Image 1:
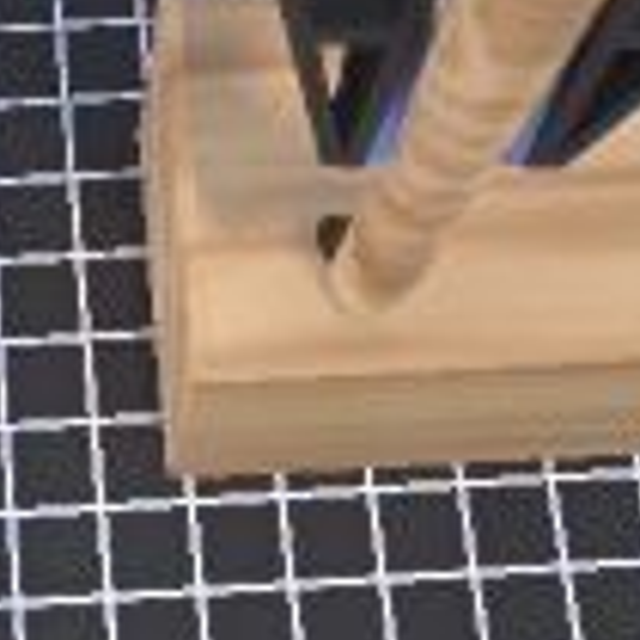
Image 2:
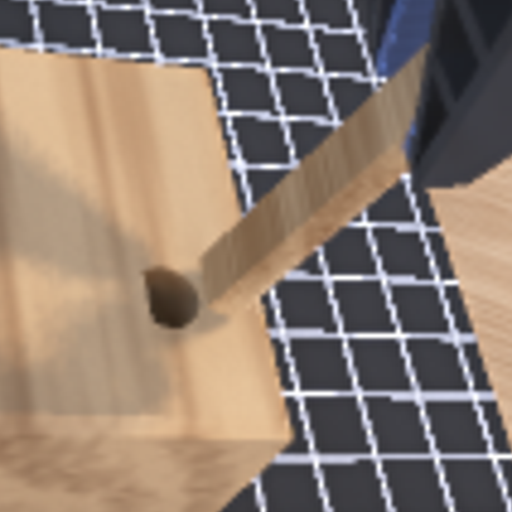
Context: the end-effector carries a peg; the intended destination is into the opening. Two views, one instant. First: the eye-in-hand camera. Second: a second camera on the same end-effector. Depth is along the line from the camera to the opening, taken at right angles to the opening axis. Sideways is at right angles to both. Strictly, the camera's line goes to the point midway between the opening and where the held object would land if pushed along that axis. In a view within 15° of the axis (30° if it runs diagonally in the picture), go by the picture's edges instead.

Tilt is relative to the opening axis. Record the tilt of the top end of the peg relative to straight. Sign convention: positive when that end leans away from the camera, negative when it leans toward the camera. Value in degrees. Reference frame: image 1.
-7°
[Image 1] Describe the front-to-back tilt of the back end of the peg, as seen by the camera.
Leaning toward the camera
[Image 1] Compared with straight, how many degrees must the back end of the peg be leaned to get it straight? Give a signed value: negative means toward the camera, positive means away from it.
+7°
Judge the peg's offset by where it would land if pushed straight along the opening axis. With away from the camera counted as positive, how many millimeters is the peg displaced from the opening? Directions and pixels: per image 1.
-4.9 mm
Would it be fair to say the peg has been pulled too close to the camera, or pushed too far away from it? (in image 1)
pulled
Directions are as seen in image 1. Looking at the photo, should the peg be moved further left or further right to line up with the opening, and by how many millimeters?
Further left, 2.8 mm
